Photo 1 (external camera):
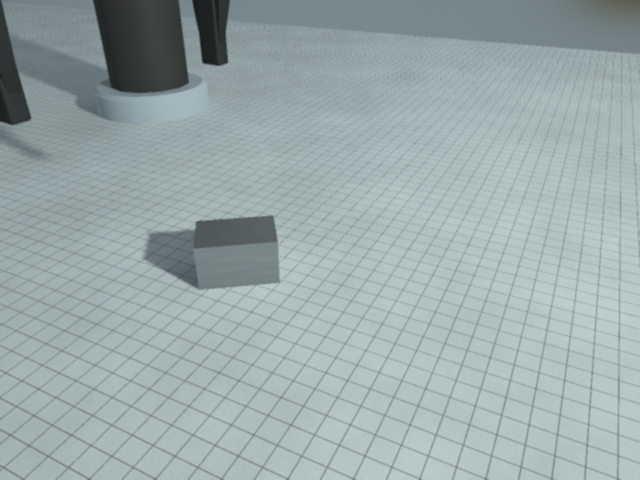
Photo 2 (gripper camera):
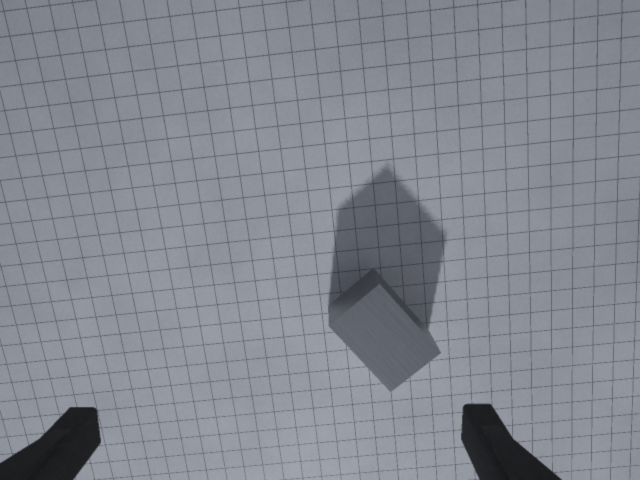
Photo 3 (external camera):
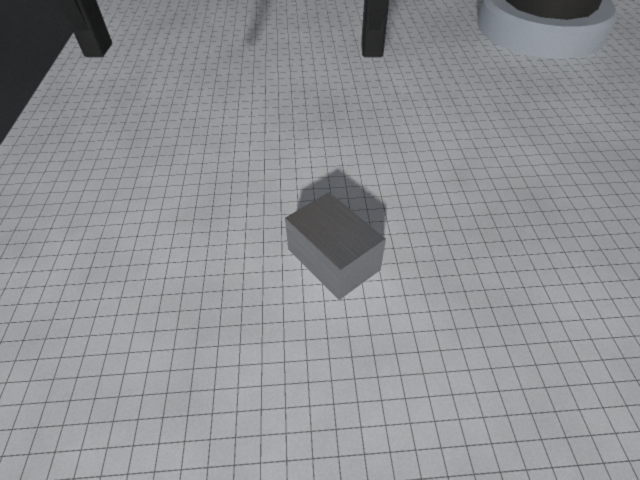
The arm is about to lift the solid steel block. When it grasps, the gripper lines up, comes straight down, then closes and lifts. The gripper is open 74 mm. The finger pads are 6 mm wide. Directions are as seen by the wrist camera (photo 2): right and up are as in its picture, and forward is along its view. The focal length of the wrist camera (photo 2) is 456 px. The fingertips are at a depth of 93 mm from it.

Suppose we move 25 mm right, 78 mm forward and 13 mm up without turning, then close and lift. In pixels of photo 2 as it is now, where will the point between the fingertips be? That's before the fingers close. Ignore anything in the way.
(365, 304)

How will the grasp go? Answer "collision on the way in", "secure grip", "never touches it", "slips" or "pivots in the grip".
secure grip

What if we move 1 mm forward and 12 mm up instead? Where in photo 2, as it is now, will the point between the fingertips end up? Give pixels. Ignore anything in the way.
(281, 363)

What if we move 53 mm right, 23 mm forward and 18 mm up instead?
(495, 315)

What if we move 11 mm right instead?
(334, 423)
